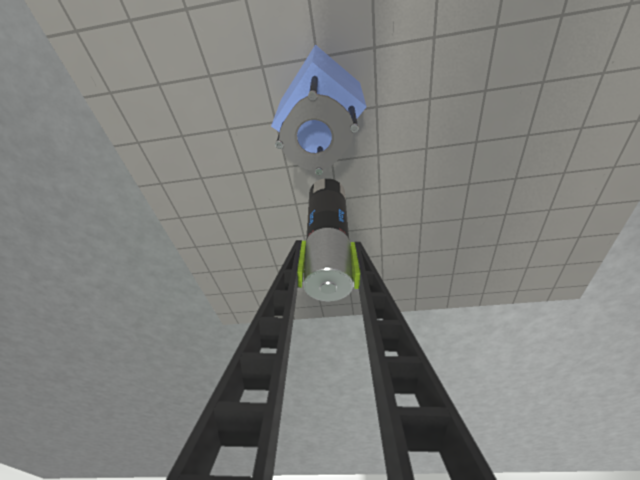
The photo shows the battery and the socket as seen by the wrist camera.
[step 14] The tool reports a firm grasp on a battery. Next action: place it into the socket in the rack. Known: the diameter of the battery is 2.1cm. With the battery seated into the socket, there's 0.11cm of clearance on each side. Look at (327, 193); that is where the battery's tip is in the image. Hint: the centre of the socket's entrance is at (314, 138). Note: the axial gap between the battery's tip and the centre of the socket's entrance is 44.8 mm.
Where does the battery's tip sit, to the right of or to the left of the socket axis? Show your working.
Leading end at (327, 193), socket at (314, 138)
Gap along the axis ≈ 44.8 mm
Pushed straight in, it lands at (327, 158)
Its miss has a component of 14.1 px to the right
Scale that way ≈ 1.47 px/mm
Offset = 14.1 / 1.47 = 9.6 mm
So: right
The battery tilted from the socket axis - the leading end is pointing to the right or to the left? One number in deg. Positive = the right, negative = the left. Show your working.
Leading end at (327, 193)
50 mm back along its center line: (327, 253)
If it were straight, that would be at (326, 252)
The difference has a component of 1.5 px to the right
At about 2.15 px/mm, that's 1.5 / 2.15 = 0.7 mm
Its tail end leans asin(0.7 / 50) = 1° that way, so its leading end points to the left
So: -1
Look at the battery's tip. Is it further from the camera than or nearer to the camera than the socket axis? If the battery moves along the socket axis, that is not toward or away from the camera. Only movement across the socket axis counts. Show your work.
Leading end at (327, 193), socket at (314, 138)
Gap along the axis ≈ 44.8 mm
Pushed straight in, it lands at (327, 158)
Its miss has a component of 19.5 px further from the camera
Scale that way ≈ 1.4 px/mm
Offset = 19.5 / 1.4 = 13.9 mm
So: further
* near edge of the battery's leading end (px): (328, 177)
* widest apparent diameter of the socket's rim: 35 px
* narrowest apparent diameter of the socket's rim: 33 px
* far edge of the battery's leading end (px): (326, 208)
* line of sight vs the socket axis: 23°
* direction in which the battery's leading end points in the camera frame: [0.01, -0.66, 0.75]
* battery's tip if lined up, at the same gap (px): (311, 171)
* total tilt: 1°
